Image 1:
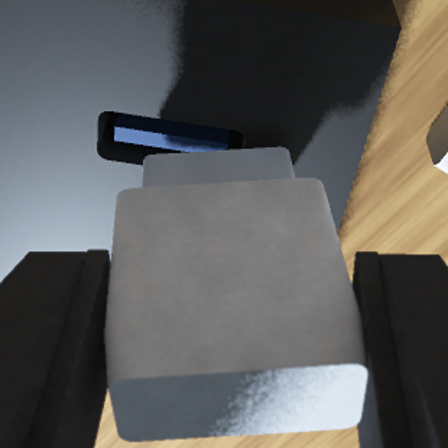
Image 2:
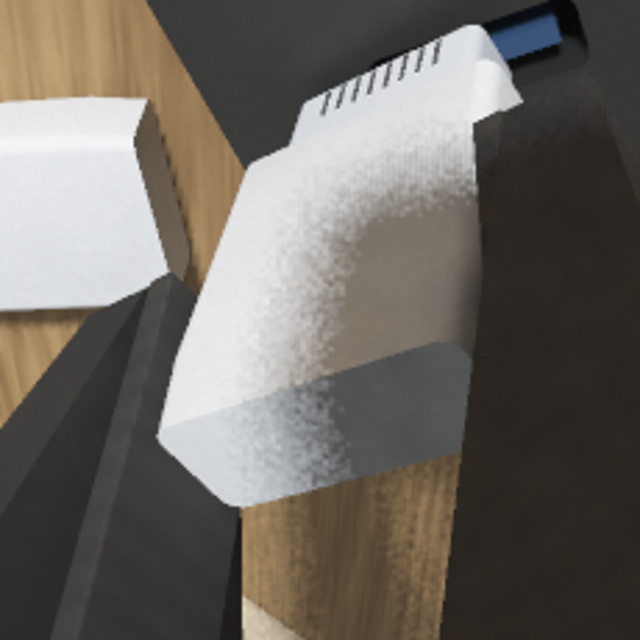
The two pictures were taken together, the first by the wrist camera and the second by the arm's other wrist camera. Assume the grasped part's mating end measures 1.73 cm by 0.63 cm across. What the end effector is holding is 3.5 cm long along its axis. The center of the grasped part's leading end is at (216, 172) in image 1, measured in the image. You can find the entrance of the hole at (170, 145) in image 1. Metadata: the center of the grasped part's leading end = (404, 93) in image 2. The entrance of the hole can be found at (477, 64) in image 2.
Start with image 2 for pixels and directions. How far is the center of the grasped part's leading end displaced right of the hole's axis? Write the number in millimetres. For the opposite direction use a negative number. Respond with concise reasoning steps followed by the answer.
Tip at (404, 93), hole at (477, 64)
Gap along the axis ≈ 2.6 mm
Pushed straight in, it lands at (404, 76)
Its miss has a component of 73.4 px left
Scale that way ≈ 12.12 px/mm
Offset = 73.4 / 12.12 = 6.1 mm
So: -6.1
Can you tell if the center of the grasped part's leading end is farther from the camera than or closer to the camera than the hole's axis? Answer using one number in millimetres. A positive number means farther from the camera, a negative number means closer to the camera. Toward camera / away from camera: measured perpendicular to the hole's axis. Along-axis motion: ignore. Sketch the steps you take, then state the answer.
Image 2: tip at (404, 93), hole at (477, 64)
Image 1: tip at (216, 172), hole at (170, 145)
Let g be the gap along the axis, d the offset away from image 2's camera, and s the offset to the right in image 2
s ≈ -6.1 mm
In image 2 it looks 1.7 mm out along the axis: 0.5 g + 0.86 d + 0.06 s = 1.7
In image 1 it looks 1.8 mm out along the axis: 0.51 g - 0.84 d - 0.2 s = 1.8
Solving: g = 2.6 mm, d = 0.9 mm
So: 0.9
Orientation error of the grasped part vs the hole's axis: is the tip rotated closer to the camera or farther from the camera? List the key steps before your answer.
Tip at (404, 93)
30 mm back along its center line: (344, 366)
If it were straight, that would be at (397, 356)
The difference has a component of 10.6 px farther from the camera
At about 11.57 px/mm, that's 10.6 / 11.57 = 0.9 mm
Its back end leans asin(0.9 / 30) = 2° that way, so its tip points closer to the camera
So: closer
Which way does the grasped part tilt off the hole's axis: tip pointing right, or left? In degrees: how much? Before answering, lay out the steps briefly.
Tip at (404, 93)
30 mm back along its center line: (344, 366)
If it were straight, that would be at (397, 356)
The difference has a component of 54.3 px left
At about 16.43 px/mm, that's 54.3 / 16.43 = 3.3 mm
Its back end leans asin(3.3 / 30) = 6° that way, so its tip points right
So: right, 6 deg
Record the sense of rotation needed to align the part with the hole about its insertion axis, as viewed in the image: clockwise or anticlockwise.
clockwise
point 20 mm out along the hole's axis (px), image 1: (148, 246)
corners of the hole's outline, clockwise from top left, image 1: (98, 109), (247, 132), (238, 180), (96, 158)
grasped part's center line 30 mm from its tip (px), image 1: (234, 358)
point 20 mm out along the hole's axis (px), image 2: (489, 213)
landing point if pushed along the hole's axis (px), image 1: (218, 160)
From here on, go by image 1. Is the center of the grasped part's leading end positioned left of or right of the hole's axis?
right
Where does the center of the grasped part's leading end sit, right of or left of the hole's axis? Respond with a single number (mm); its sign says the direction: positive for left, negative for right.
-6.0
